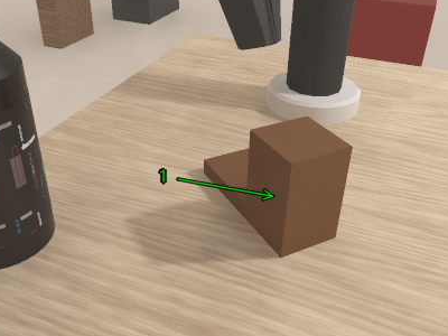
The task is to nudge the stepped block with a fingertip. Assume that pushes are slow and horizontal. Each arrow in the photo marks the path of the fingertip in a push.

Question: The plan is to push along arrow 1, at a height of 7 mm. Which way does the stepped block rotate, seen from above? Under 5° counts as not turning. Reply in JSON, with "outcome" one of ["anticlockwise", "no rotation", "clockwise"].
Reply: {"outcome": "clockwise"}
